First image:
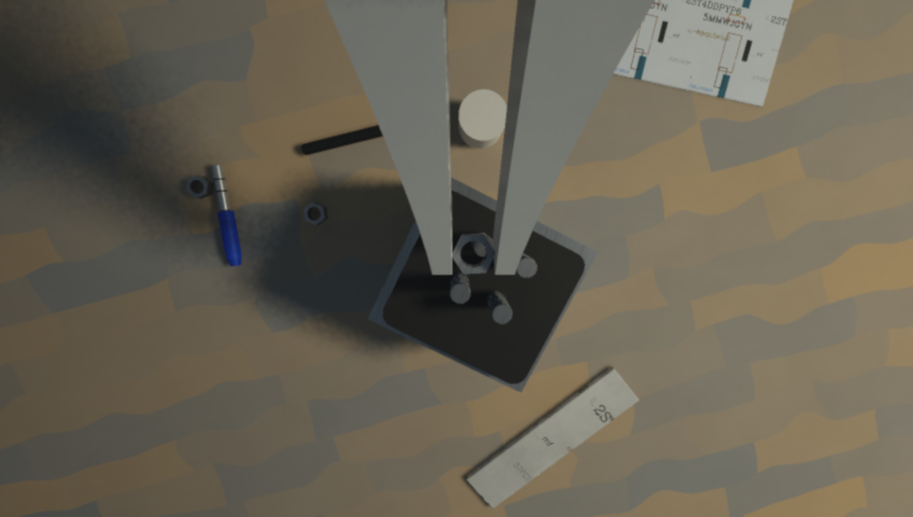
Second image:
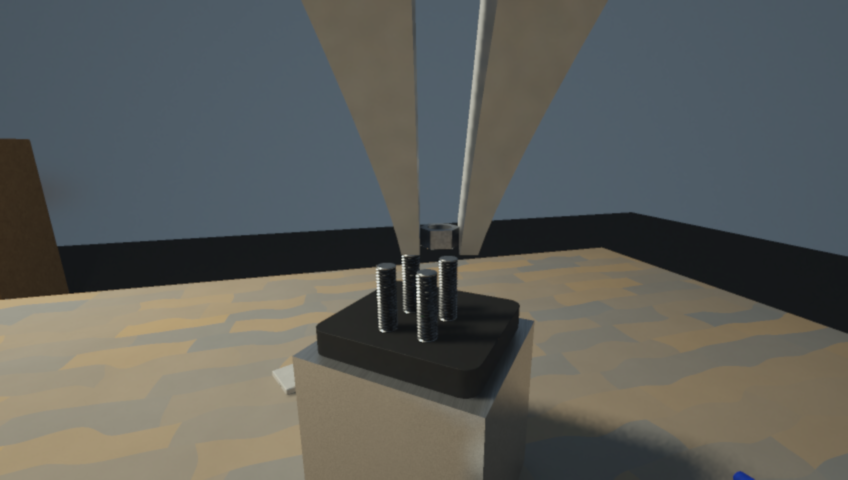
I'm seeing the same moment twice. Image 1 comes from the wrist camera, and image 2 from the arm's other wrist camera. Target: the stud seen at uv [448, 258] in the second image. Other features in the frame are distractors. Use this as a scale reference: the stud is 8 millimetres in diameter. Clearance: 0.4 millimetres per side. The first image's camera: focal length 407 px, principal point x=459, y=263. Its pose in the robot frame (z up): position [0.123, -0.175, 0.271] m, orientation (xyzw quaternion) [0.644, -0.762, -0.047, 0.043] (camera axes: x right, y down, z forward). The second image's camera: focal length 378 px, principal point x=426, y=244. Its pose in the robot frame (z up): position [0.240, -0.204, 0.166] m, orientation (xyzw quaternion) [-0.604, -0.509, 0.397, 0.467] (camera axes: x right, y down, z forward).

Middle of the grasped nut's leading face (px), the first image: x=472, y=252
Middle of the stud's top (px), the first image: x=460, y=293
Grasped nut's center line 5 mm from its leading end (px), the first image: x=473, y=253
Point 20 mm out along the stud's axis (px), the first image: x=460, y=305
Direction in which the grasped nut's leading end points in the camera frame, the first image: [0.00, -0.13, 0.99]
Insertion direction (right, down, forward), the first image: [0.00, -0.13, 0.99]
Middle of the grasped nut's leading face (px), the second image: x=439, y=245
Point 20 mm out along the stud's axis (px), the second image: x=449, y=210
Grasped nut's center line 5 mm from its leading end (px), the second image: x=439, y=231
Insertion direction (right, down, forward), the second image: [0.00, 0.97, 0.25]
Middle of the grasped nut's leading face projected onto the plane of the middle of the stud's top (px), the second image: x=439, y=271
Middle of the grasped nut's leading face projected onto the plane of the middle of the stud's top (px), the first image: x=471, y=249
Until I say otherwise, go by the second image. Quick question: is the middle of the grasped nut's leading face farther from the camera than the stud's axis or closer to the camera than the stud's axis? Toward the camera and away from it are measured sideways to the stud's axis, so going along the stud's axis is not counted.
Closer
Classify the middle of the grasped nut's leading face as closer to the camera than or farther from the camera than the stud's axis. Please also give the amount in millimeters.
16.8 mm closer
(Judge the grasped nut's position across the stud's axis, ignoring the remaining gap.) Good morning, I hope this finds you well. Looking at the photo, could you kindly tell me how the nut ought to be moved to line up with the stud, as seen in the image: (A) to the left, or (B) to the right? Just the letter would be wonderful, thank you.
B
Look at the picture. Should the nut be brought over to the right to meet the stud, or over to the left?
right
